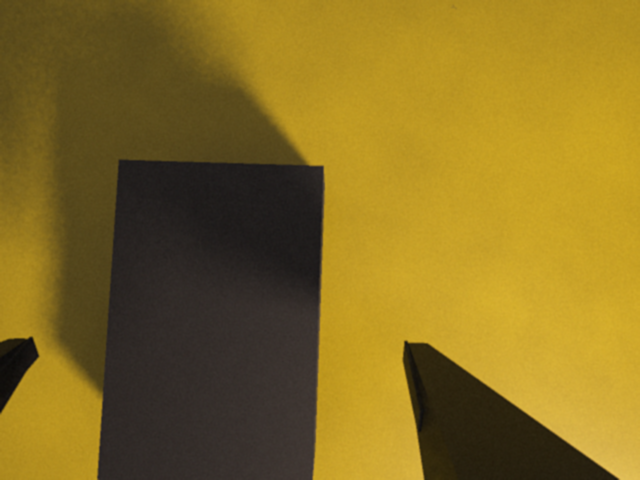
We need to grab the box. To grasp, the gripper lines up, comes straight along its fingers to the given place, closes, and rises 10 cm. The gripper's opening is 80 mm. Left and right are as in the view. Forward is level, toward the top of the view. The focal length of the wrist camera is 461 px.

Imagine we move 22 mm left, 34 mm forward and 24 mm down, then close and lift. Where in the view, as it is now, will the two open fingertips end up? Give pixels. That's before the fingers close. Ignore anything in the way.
(18, 207) and (305, 208)

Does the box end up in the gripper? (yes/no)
no

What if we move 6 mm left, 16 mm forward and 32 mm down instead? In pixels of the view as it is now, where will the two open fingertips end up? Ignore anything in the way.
(90, 273) and (365, 275)

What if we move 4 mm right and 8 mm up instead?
(30, 353) and (430, 357)
